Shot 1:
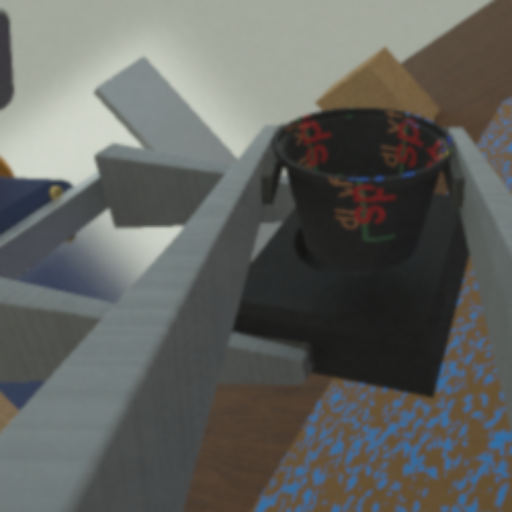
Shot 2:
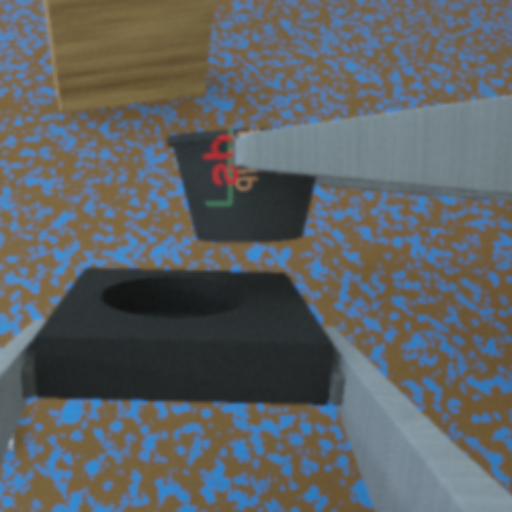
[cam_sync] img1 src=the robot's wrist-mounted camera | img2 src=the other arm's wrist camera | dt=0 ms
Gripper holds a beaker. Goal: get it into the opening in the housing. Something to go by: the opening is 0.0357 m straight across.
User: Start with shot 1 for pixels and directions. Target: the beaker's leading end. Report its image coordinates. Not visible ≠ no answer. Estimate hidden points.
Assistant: (361, 236)
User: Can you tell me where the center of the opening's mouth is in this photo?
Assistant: (356, 234)
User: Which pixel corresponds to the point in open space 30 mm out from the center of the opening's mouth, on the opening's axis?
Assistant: (347, 138)
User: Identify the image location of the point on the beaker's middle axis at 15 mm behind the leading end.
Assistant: (362, 180)
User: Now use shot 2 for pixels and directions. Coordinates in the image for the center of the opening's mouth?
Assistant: (172, 295)
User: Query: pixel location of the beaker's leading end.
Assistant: (249, 236)
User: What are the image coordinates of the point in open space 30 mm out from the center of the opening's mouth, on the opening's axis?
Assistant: (175, 173)
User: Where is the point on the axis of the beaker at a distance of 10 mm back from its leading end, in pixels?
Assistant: (248, 197)
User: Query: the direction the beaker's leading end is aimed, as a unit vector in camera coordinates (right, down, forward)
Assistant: [0.03, 0.99, 0.15]
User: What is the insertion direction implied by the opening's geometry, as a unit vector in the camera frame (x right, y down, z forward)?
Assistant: [-0.02, 0.97, 0.23]
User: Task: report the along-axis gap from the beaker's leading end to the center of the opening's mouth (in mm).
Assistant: 13.4
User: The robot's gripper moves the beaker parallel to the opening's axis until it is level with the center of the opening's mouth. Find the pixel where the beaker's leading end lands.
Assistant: (246, 287)
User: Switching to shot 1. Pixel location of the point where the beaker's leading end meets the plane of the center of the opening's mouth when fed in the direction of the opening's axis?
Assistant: (366, 283)
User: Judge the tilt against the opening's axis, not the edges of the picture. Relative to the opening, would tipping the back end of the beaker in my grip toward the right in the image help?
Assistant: No
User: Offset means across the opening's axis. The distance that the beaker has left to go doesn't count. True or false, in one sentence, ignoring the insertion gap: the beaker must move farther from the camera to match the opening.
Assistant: True, it must move farther from the camera.
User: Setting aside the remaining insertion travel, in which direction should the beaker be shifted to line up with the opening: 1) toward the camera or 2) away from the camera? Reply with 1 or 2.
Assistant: 2
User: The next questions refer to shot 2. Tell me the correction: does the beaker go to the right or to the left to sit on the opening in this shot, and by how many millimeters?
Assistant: To the left, 18.8 millimeters
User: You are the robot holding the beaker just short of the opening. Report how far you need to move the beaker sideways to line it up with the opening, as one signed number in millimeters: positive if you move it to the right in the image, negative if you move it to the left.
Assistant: -18.8 mm
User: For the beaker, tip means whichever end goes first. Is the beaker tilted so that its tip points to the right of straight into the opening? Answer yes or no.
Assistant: yes
